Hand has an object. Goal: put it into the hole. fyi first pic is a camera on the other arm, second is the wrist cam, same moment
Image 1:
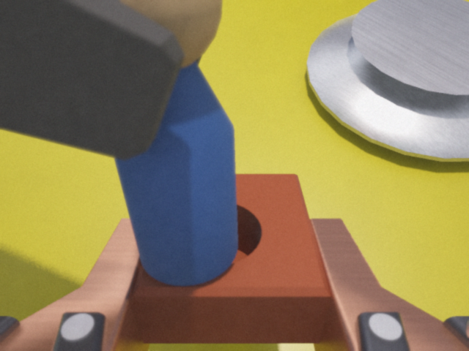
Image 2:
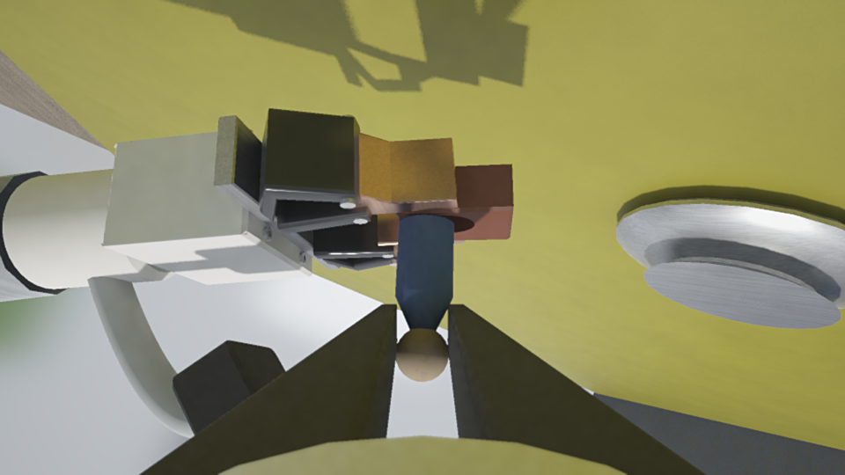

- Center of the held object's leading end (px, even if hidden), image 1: [189, 248]
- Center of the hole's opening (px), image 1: [213, 230]
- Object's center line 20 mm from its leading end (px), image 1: [177, 162]
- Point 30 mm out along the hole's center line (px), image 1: [208, 95]
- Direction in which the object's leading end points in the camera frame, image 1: [0.03, 0.81, 0.58]
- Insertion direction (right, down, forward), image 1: [0.00, 0.82, 0.57]
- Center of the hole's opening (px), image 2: [445, 224]
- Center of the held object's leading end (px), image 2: [426, 223]
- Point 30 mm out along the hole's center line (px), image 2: [445, 309]
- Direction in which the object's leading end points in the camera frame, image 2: [0.03, -0.95, 0.31]
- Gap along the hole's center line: 0.9 mm
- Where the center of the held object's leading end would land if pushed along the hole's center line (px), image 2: [426, 221]
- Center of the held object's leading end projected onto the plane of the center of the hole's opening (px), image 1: [189, 251]
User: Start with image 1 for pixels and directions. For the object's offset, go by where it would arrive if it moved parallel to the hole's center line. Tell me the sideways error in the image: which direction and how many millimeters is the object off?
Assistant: Left, 5.2 mm
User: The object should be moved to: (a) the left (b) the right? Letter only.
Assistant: b
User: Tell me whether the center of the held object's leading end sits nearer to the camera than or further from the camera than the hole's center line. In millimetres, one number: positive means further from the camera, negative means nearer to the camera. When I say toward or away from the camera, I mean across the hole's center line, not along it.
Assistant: -5.7
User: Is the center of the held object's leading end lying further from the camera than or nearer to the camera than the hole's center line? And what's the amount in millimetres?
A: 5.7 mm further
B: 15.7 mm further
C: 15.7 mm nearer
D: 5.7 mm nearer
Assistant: D
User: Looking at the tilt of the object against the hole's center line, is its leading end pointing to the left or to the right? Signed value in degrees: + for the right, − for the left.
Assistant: +1.9
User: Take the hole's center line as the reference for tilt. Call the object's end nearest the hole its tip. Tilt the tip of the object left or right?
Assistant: Left
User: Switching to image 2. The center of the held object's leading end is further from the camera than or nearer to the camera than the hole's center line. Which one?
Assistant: Nearer
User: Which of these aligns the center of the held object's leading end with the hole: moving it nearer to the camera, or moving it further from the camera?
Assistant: Further
